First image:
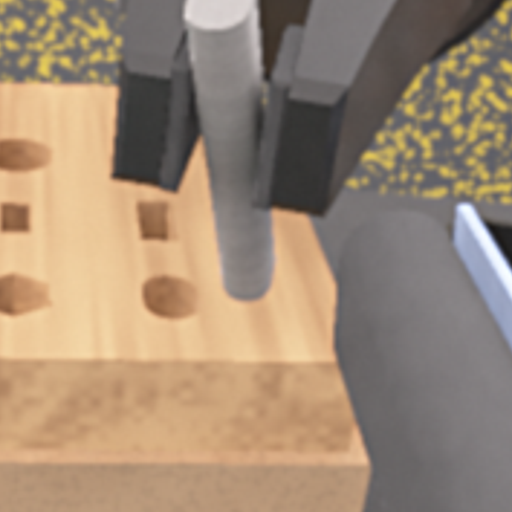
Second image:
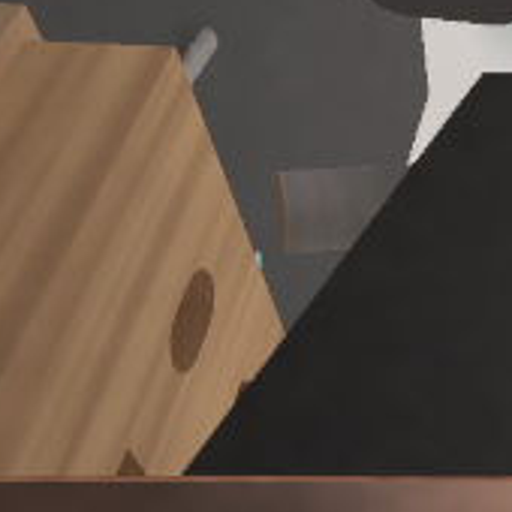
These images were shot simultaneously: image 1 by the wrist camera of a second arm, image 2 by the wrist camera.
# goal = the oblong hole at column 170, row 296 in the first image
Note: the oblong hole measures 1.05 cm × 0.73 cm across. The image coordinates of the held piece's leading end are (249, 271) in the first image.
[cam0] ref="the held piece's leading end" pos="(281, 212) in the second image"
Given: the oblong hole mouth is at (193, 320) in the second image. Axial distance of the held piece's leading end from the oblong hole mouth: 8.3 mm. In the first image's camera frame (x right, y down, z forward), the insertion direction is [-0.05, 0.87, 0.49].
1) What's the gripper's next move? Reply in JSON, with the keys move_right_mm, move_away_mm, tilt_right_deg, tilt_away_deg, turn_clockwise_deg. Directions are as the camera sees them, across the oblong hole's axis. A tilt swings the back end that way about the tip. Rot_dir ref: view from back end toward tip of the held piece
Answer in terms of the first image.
{"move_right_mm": -9.4, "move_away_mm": 5.4, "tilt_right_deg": 9, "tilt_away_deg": 23, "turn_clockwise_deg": -17}
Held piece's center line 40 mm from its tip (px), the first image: (222, 21)
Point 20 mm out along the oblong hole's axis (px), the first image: (183, 157)
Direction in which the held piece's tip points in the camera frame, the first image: [0.16, 0.63, 0.76]
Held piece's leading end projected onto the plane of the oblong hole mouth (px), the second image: (194, 207)
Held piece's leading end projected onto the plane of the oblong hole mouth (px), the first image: (241, 328)
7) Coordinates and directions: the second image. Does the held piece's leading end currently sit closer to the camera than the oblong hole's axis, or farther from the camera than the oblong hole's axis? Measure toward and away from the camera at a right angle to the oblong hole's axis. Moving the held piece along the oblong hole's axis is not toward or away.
Closer
